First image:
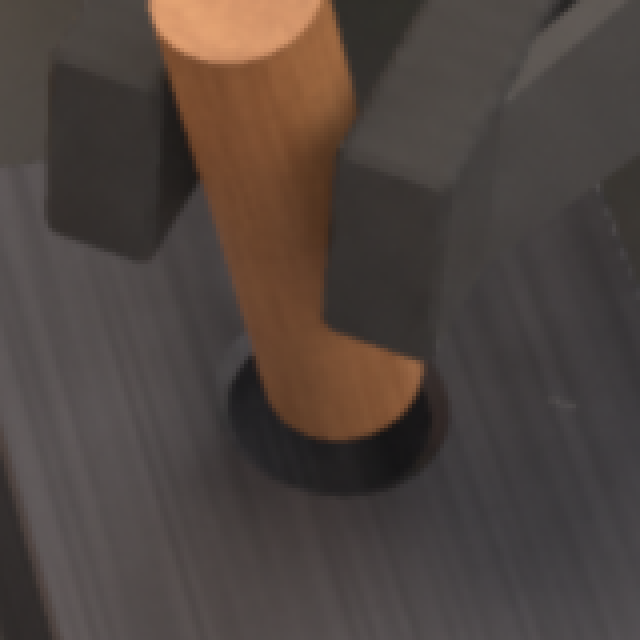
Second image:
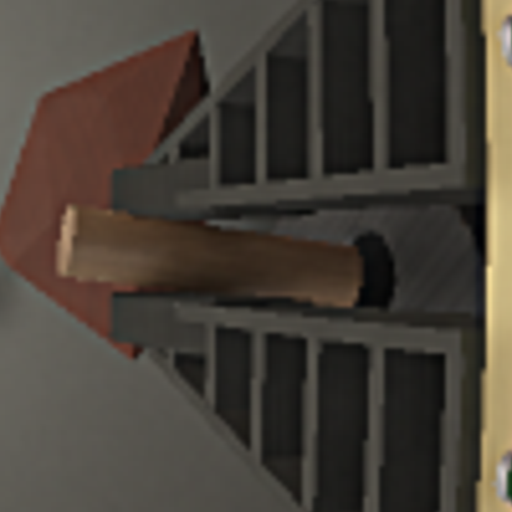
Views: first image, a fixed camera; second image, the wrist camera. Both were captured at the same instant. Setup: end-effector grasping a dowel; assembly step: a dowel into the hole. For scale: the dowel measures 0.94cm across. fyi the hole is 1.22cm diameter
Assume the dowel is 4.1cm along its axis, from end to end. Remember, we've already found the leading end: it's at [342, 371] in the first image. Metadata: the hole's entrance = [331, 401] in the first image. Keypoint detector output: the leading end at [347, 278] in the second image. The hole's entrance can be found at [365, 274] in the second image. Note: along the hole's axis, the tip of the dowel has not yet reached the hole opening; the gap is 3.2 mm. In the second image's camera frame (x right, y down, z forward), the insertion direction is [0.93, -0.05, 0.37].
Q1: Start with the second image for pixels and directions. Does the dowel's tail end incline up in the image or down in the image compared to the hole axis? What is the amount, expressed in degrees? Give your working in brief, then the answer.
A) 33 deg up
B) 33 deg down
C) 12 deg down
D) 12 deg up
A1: Leading end at [347, 278]
30 mm back along its center line: [143, 251]
If it were straight, that would be at [158, 296]
The difference has a component of 47.7 px up in the image
At about 7.61 px/mm, that's 47.7 / 7.61 = 6.3 mm
Its tail end leans asin(6.3 / 30) = 12° that way, so its leading end points down in the image
So: D
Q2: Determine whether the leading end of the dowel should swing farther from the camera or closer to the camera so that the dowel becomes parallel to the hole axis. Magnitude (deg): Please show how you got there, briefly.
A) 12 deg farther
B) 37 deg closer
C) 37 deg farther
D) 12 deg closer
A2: If it were straight, the dowel would be seen about 54° from end-on
It's seen about 66° from end-on
Its tail end leans 66 - 54 = 12° farther from the camera, so its leading end points closer to the camera
So: A
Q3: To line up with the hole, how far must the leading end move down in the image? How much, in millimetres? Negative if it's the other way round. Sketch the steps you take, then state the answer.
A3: Leading end at [347, 278], hole at [365, 274]
Gap along the axis ≈ 3.2 mm
Pushed straight in, it lands at [365, 276]
Its miss has a component of 2.0 px down in the image
Scale that way ≈ 7.03 px/mm
Offset = 2.0 / 7.03 = 0.3 mm
So: -0.3
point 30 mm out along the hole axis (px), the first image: [398, 78]
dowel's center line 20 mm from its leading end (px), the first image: [292, 193]
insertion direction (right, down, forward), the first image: [0.00, 0.64, 0.77]
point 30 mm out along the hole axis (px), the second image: [180, 292]
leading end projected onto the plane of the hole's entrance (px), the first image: [335, 403]
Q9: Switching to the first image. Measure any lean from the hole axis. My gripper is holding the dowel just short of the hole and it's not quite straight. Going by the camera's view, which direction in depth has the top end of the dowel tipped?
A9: Toward the camera
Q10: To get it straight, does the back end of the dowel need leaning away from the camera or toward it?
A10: Away from the camera
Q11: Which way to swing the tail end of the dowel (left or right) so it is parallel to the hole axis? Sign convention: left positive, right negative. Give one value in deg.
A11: -14
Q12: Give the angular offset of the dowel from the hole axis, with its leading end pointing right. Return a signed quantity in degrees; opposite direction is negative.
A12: 14
